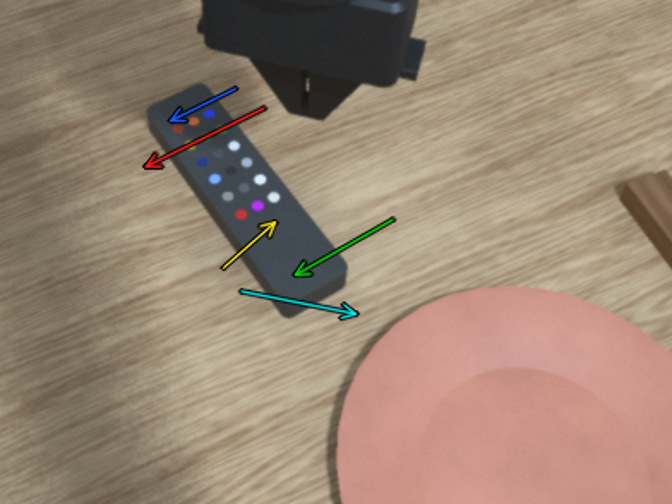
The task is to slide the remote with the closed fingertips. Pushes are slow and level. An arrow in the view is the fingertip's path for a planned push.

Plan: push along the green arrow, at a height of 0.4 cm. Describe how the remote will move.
It slides, and turns clockwise by about 20° (seen from above).
